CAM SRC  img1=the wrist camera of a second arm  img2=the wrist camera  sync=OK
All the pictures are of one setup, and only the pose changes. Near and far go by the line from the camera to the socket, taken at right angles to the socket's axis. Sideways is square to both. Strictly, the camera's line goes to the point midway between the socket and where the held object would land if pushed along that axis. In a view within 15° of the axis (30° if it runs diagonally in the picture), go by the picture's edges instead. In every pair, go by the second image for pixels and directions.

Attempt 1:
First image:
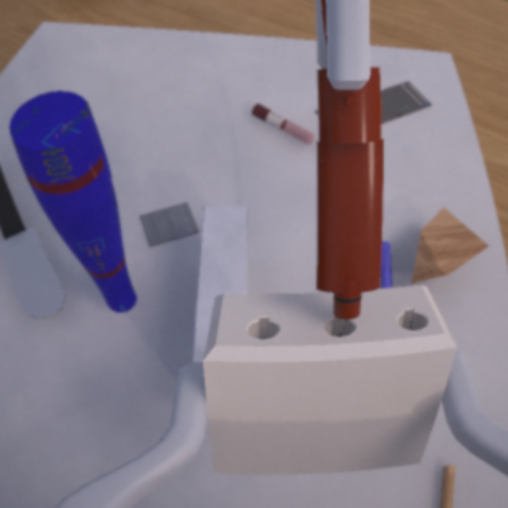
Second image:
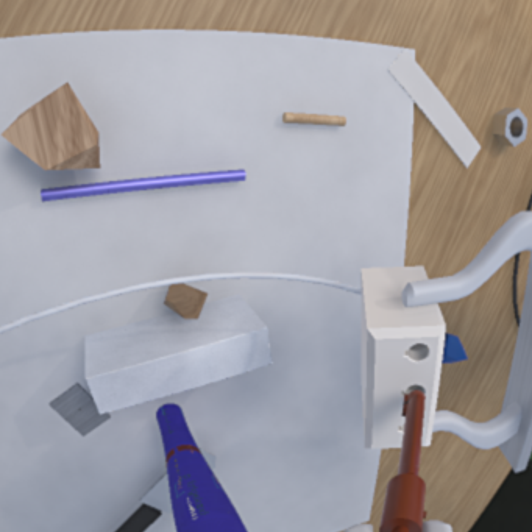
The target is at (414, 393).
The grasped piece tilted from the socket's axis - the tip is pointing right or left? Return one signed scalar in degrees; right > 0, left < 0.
10
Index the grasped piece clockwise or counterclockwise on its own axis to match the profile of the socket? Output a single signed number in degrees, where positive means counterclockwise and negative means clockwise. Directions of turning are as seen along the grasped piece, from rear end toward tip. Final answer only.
6
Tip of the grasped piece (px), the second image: (416, 396)
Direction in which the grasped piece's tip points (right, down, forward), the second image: [0.27, -0.38, 0.88]

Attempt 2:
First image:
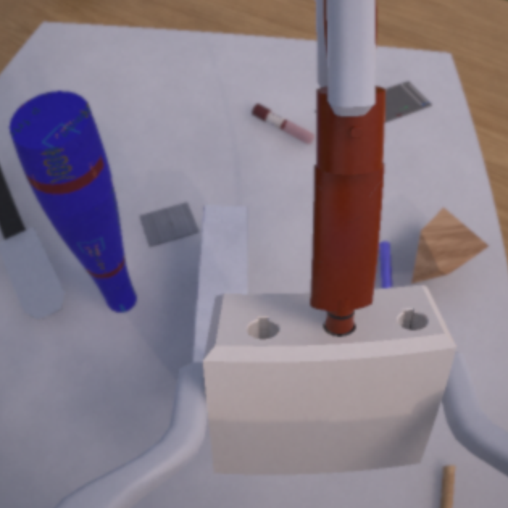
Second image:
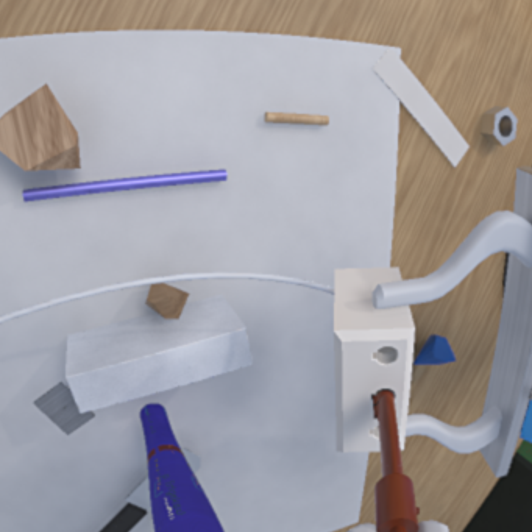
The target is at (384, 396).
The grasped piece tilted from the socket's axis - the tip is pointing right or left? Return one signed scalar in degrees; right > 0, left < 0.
0
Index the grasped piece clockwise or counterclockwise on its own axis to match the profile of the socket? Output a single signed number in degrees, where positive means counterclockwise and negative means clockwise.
0
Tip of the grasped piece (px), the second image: (384, 397)
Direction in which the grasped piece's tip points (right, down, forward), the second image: [0.09, -0.38, 0.92]

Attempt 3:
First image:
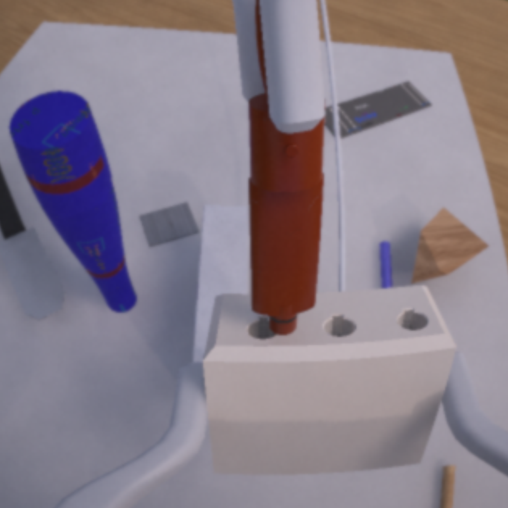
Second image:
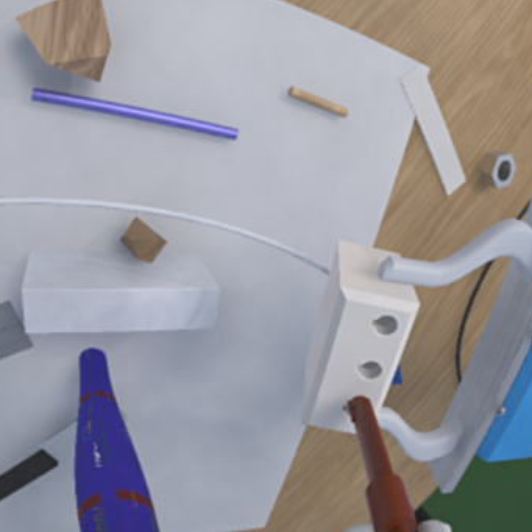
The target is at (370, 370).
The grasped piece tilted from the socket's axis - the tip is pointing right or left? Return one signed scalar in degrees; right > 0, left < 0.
-8
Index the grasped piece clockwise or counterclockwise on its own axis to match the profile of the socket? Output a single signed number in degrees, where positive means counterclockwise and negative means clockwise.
-6
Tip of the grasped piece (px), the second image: (359, 401)
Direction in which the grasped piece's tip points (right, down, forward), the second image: [-0.06, -0.34, 0.94]

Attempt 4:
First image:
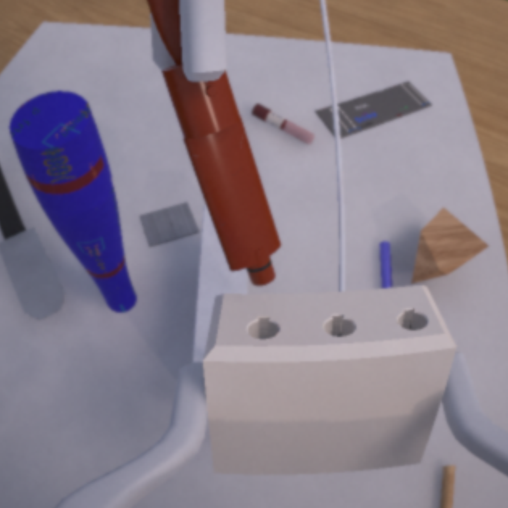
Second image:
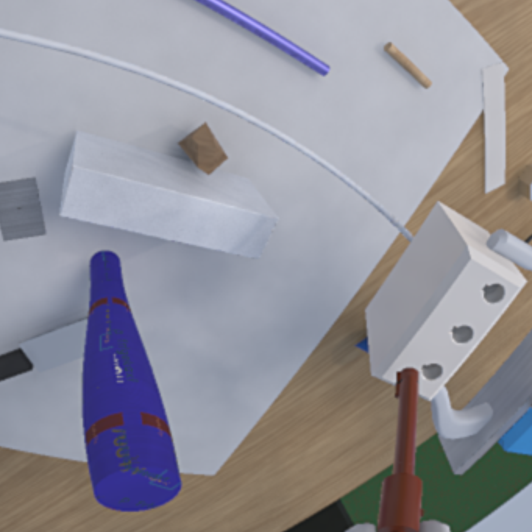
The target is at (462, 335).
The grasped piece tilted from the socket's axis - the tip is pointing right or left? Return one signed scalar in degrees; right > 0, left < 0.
11
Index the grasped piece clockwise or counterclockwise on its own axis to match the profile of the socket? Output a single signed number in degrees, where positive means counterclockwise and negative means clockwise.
-31
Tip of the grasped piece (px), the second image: (409, 373)
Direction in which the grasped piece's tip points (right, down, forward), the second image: [0.21, -0.57, 0.79]

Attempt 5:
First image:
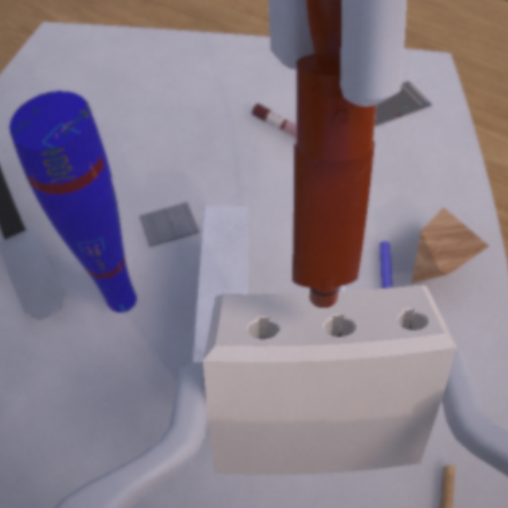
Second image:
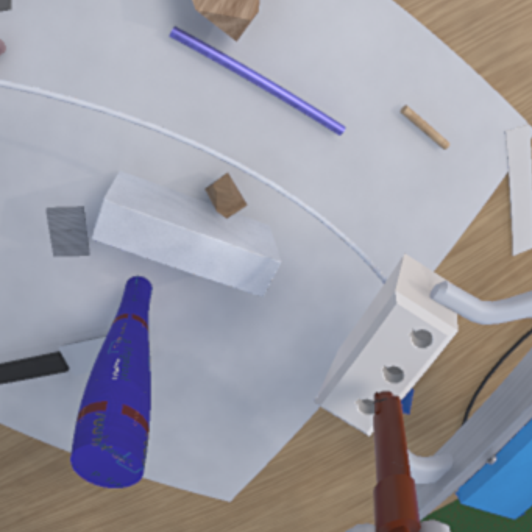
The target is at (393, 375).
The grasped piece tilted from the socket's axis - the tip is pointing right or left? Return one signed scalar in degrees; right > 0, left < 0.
-12
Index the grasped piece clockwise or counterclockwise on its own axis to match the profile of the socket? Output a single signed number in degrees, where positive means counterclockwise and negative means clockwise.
-1
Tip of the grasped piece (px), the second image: (384, 397)
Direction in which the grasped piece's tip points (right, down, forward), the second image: [0.09, -0.38, 0.92]

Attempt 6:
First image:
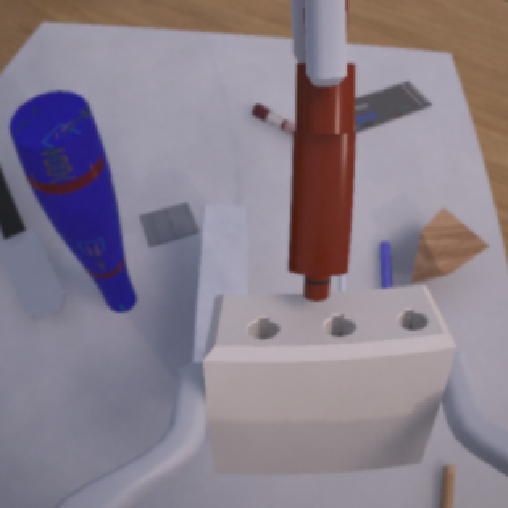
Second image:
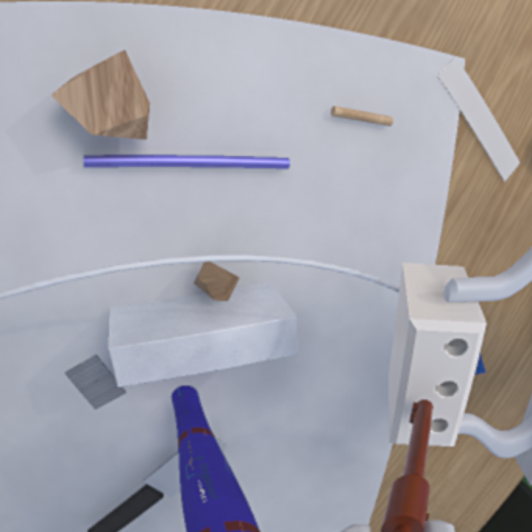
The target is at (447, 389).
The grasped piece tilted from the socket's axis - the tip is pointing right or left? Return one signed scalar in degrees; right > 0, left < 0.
8
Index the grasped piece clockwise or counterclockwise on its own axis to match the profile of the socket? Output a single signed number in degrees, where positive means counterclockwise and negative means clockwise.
6
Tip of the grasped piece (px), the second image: (424, 406)
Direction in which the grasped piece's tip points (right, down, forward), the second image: [0.33, -0.30, 0.90]
